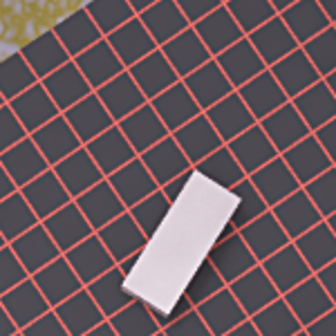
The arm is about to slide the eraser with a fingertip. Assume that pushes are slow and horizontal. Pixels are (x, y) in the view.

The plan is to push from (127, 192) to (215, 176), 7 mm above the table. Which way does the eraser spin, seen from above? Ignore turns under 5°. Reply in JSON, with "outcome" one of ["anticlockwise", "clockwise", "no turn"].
{"outcome": "clockwise"}

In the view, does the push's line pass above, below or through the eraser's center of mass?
Above it

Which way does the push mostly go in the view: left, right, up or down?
right
